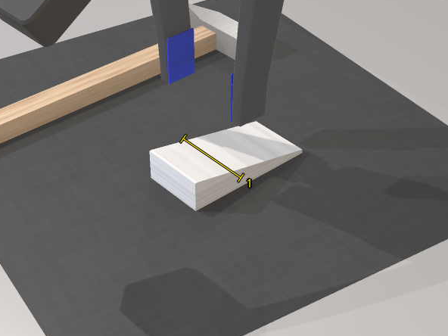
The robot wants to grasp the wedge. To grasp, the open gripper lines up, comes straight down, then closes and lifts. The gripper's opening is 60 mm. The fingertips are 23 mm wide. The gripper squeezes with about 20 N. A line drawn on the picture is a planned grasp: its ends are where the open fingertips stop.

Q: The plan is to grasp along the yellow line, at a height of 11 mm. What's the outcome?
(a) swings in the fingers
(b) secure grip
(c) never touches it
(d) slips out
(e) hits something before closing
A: b
